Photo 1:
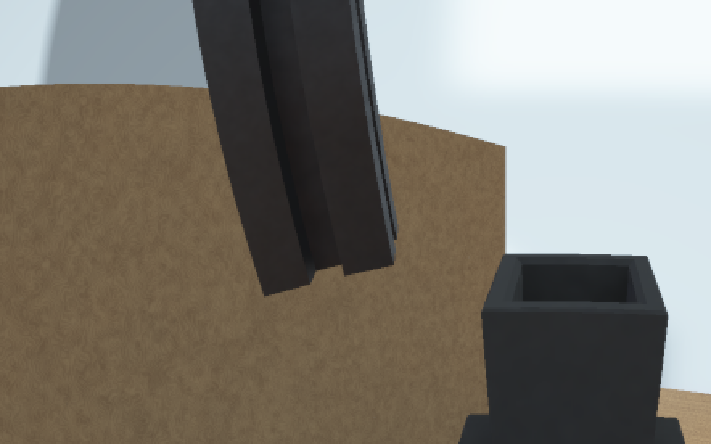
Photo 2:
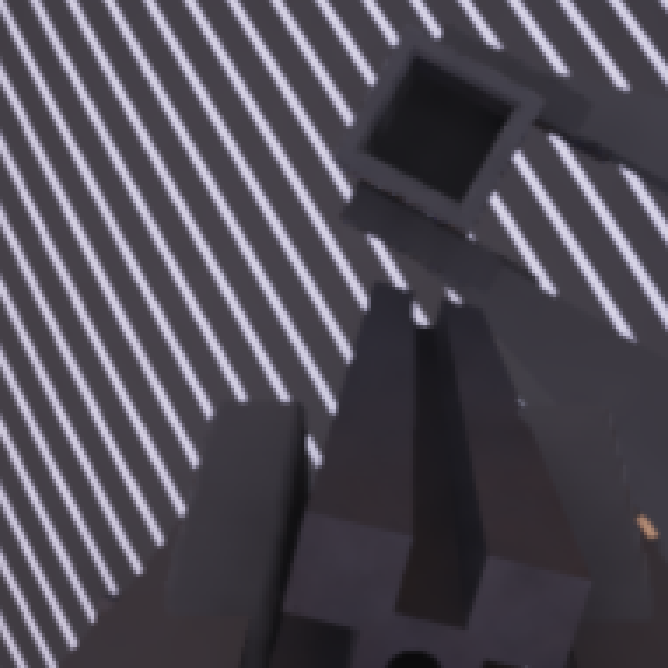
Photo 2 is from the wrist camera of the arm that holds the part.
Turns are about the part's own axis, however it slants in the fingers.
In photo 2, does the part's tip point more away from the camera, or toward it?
away
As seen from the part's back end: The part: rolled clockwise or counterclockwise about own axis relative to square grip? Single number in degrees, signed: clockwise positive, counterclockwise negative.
14
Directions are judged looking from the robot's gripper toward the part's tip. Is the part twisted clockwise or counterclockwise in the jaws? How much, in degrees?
clockwise, 14°
